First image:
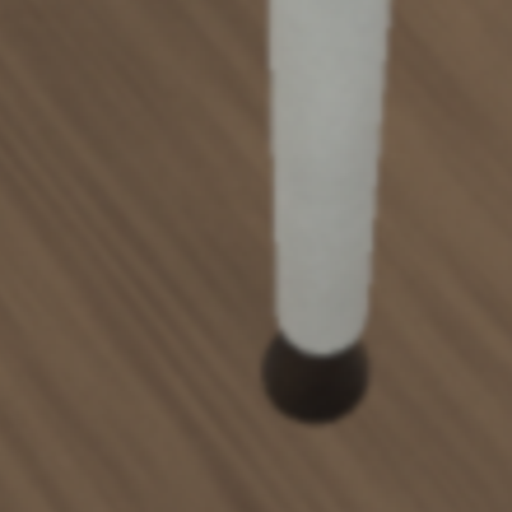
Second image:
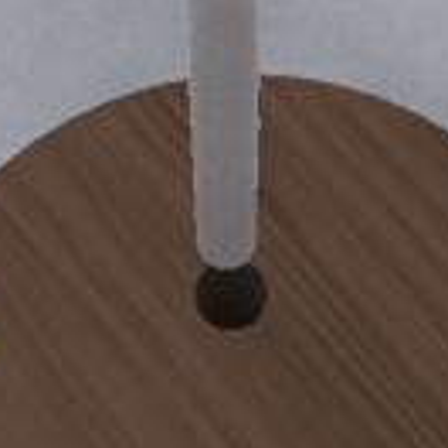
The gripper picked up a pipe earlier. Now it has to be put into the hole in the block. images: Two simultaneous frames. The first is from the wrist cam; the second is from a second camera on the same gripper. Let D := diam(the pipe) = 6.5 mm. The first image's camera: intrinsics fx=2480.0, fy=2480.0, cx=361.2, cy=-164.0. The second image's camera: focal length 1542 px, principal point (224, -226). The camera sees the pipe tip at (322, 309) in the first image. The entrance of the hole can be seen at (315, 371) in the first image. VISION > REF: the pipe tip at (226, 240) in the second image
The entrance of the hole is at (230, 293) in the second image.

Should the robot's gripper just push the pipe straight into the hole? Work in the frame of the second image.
Yes. It's lined up and straight, so push it straight in.
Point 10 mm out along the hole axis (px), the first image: (314, 331)
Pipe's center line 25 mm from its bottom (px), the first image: (325, 185)
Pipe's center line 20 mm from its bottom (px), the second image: (225, 157)
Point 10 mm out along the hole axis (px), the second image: (231, 259)
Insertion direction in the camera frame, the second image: [0.00, 0.64, 0.77]
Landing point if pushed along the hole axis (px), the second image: (226, 293)
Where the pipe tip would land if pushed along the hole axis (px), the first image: (323, 371)
